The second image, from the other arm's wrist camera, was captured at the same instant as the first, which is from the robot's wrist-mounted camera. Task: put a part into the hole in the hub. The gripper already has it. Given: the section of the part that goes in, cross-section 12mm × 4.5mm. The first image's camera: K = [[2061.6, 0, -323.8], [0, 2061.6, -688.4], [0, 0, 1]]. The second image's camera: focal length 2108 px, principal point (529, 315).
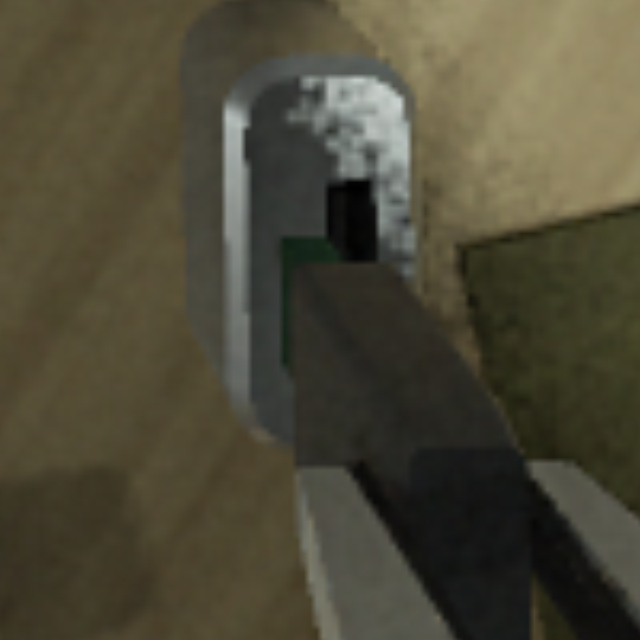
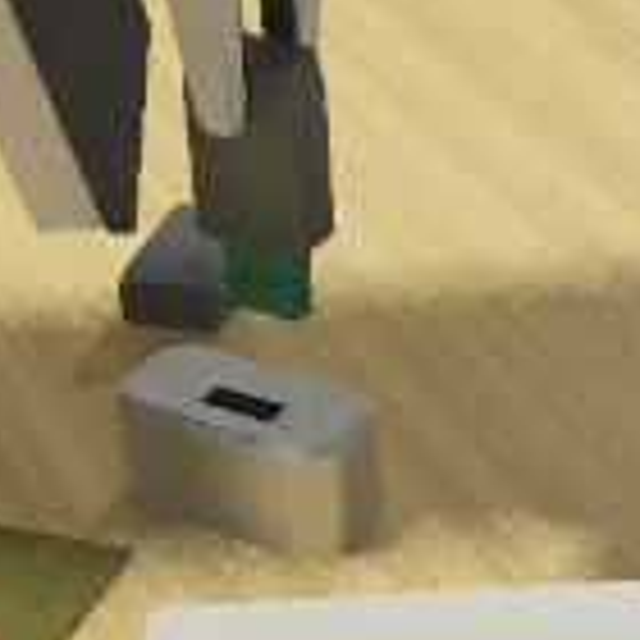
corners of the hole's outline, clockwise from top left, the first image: (325, 181), (375, 180), (378, 306), (328, 307)
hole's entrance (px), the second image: (242, 404)
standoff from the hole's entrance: 11.9 mm
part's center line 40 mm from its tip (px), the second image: (251, 50)
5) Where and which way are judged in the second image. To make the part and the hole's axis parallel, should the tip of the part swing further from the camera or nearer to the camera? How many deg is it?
0°
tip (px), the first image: (304, 301)
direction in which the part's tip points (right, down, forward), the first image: [0.01, 0.01, 1.00]
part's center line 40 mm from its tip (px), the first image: (468, 560)
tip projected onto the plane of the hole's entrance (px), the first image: (266, 242)
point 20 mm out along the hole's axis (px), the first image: (427, 346)
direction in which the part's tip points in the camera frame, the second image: [0.00, 0.86, 0.51]
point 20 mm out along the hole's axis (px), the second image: (230, 283)
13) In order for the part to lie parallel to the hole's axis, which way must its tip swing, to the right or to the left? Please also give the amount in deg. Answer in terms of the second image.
right, 1°
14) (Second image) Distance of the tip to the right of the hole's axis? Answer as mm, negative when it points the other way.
5.4
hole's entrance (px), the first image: (351, 243)
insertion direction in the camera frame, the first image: [-0.01, 0.00, 1.00]
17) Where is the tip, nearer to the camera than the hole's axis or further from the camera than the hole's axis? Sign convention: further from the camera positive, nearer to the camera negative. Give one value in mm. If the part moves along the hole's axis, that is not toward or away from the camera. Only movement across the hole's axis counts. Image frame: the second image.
6.4
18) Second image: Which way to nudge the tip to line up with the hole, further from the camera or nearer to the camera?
nearer
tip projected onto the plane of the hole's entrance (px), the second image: (277, 377)
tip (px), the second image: (271, 307)
